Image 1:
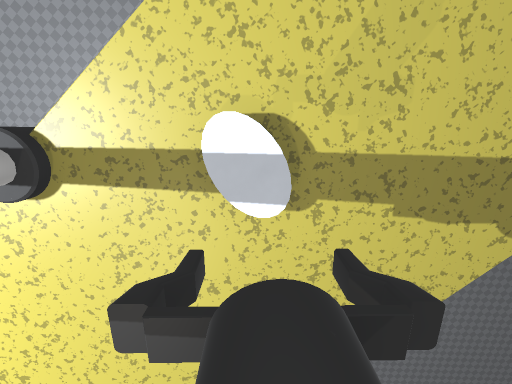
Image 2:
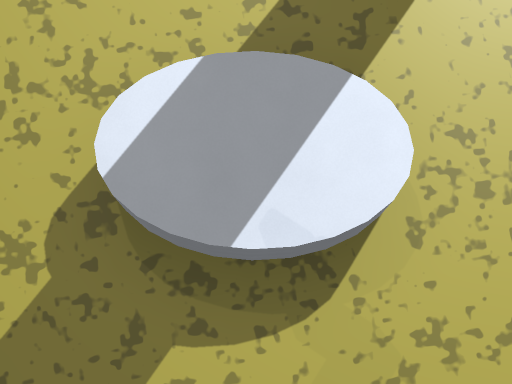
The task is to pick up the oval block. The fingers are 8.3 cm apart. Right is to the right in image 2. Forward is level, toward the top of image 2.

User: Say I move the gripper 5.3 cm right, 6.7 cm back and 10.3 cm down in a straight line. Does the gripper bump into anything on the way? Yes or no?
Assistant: No
